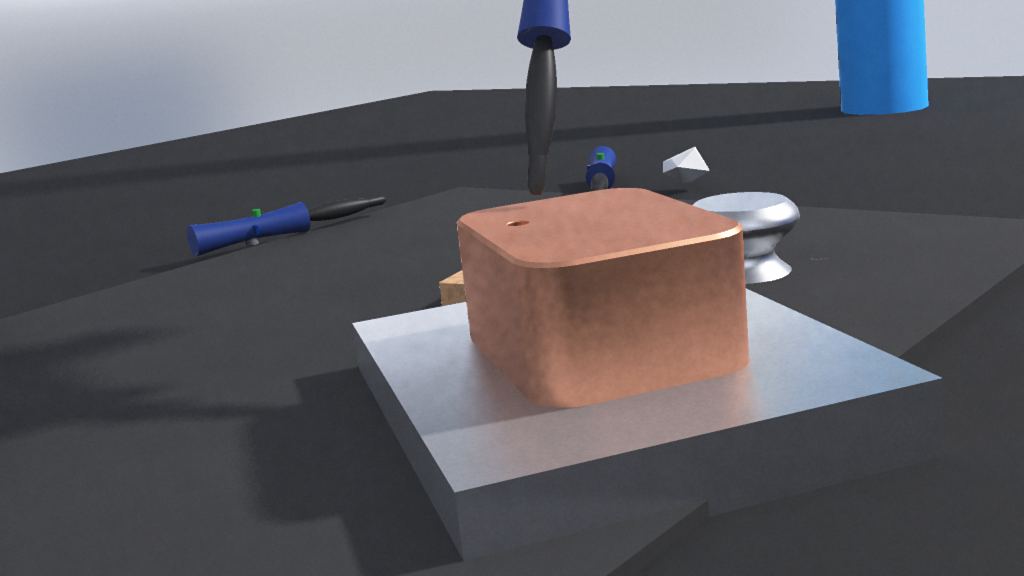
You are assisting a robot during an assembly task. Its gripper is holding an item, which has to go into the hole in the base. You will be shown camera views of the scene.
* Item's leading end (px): (536, 193)
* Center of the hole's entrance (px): (517, 223)
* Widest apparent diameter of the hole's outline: 22 px
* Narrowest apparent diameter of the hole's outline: 5 px
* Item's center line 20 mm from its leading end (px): (540, 102)
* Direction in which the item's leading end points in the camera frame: [-0.05, 0.97, -0.22]
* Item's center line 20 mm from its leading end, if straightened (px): (526, 95)
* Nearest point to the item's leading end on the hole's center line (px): (516, 209)
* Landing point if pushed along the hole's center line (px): (537, 206)

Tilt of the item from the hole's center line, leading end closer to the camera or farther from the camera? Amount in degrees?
29° closer

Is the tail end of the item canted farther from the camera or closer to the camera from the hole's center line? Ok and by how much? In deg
29° farther

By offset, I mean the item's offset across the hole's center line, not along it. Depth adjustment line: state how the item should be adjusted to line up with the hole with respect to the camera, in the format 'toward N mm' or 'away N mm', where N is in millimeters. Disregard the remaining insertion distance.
toward 14.8 mm

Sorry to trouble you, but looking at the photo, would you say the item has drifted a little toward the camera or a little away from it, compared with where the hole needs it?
away
